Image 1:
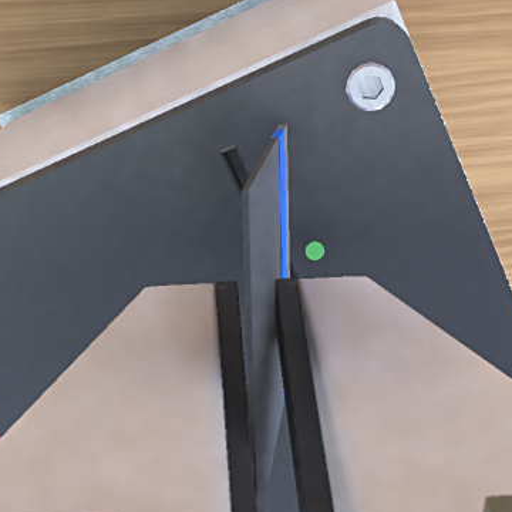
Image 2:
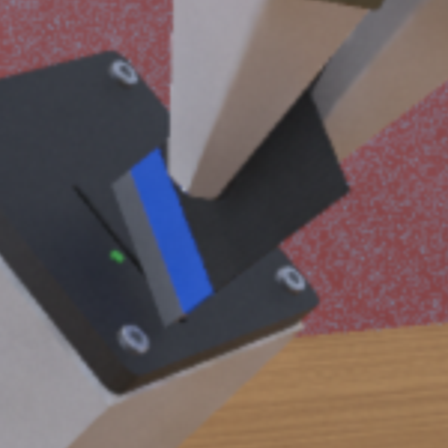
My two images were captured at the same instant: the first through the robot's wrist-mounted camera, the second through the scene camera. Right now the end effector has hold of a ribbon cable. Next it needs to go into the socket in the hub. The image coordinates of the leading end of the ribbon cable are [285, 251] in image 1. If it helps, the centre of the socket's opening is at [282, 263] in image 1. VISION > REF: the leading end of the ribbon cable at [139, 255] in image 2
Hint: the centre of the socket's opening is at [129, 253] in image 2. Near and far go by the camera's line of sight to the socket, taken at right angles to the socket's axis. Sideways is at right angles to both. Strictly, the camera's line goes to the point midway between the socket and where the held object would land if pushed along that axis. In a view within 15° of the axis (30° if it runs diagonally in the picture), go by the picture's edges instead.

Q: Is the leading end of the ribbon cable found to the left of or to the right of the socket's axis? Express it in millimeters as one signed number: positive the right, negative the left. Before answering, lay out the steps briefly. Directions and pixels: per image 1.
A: Leading end at [285, 251], socket at [282, 263]
Gap along the axis ≈ 1.8 mm
Pushed straight in, it lands at [285, 245]
Its miss has a component of 4.5 px to the right
Scale that way ≈ 9.29 px/mm
Offset = 4.5 / 9.29 = 0.5 mm
Answer: 0.5
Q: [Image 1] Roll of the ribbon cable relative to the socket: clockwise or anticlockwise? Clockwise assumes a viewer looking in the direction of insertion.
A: clockwise
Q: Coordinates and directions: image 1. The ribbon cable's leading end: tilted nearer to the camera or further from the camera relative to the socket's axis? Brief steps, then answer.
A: If it were straight, the ribbon cable would be seen about 19° from end-on
It's seen about 14° from end-on
Its rear end leans 19 - 14 = 5° nearer to the camera, so its leading end points further from the camera
Answer: further
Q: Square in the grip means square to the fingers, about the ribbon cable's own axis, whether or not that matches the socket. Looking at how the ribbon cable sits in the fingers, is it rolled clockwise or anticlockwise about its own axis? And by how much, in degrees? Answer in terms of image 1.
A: clockwise, 1°
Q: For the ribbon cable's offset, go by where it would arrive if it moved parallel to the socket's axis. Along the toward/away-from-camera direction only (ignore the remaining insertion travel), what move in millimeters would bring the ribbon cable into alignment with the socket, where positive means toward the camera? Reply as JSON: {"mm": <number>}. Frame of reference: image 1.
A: {"mm": -2.0}
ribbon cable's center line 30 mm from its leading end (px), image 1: [259, 340]
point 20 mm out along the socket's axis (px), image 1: [287, 336]
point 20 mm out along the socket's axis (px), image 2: [211, 169]
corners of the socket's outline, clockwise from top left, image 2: [73, 187], [78, 185], [186, 320], [181, 322]
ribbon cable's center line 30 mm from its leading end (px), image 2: [284, 143]
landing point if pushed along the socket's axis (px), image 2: [132, 263]
